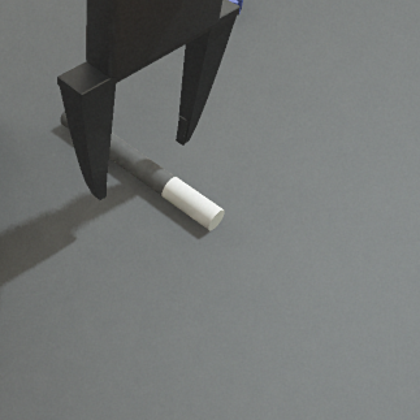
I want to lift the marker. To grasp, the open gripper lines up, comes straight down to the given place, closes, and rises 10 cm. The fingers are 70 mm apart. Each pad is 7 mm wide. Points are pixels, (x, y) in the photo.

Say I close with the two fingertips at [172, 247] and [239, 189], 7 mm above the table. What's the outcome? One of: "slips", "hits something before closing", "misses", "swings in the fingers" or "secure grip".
secure grip
